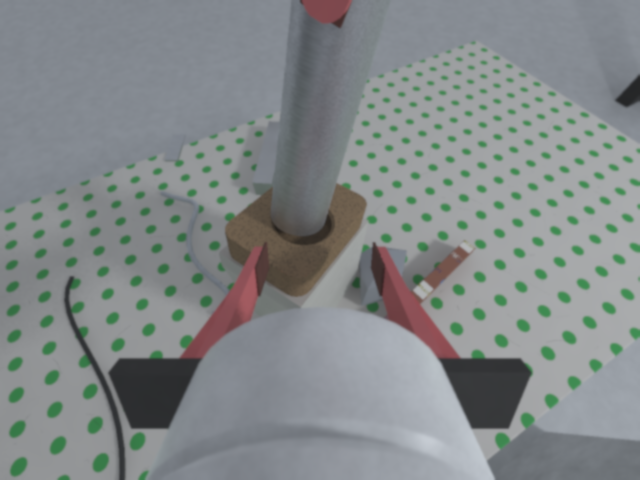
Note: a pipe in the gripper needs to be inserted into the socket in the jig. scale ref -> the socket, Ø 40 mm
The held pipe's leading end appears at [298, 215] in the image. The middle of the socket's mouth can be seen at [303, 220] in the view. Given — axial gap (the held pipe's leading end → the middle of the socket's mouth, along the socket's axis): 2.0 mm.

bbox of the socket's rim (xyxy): [273, 200, 332, 243]
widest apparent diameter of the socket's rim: 58 px
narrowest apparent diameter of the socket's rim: 42 px
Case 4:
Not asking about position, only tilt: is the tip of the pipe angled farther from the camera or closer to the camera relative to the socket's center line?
closer
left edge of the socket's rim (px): [274, 218]
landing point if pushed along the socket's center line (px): [298, 217]
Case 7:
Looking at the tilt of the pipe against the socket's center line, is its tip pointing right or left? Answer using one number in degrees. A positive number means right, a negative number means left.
-5
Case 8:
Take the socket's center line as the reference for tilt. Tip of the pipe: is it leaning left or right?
Left.
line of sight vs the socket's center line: 43 deg
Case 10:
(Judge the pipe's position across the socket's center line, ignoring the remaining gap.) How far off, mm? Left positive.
3.7 mm
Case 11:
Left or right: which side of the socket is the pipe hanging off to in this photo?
left
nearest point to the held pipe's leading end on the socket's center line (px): [303, 218]
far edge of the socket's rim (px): [304, 200]
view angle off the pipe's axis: 46 deg
